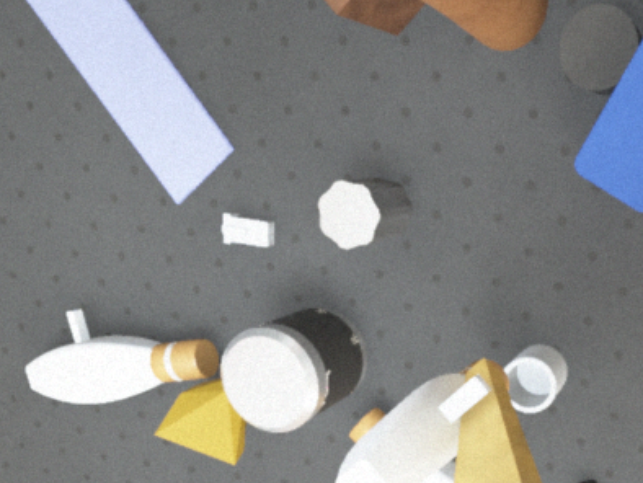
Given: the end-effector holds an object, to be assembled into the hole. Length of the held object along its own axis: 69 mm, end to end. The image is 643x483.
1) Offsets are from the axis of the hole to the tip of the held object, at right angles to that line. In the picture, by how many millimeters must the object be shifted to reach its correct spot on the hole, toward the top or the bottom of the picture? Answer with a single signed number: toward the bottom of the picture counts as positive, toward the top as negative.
+4.5 mm
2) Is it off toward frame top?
Yes
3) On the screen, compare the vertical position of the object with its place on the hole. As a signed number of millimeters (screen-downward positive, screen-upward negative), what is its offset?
-4.5 mm
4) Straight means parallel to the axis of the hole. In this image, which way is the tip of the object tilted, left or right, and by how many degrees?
Right, 2 degrees
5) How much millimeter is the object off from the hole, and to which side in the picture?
7.0 mm to the left
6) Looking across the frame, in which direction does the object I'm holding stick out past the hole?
To the left.
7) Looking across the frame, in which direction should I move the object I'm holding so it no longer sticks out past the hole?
To the right.
